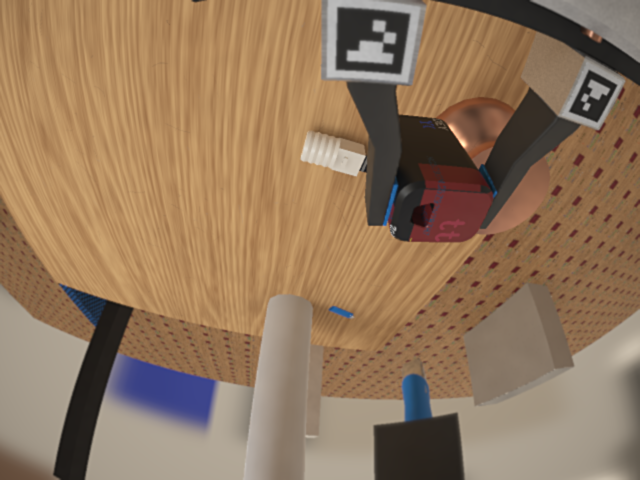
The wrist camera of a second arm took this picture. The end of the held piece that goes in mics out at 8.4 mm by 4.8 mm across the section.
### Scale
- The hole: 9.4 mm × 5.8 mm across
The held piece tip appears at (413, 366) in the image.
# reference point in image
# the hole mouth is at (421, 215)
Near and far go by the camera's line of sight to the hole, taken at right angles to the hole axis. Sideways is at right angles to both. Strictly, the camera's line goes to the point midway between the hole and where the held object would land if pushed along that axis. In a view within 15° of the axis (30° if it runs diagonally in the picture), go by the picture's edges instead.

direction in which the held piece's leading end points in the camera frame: [0.09, -0.55, 0.83]
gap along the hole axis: 39.7 mm
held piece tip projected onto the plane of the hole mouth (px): (392, 235)
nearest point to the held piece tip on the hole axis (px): (457, 350)

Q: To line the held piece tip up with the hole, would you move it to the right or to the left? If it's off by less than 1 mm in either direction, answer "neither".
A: right

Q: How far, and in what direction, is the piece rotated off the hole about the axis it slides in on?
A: 23 degrees counterclockwise

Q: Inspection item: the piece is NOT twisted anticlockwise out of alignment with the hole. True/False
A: False

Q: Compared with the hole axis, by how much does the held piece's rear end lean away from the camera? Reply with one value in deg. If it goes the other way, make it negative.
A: -15

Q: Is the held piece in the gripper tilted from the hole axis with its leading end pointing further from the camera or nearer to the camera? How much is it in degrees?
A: 15° further

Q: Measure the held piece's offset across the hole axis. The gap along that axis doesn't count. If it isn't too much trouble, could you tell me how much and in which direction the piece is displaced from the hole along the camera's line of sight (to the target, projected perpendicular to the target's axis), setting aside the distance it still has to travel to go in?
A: 5.1 mm away from the camera

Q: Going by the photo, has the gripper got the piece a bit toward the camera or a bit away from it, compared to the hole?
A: A bit away from the camera, 5.1 mm.
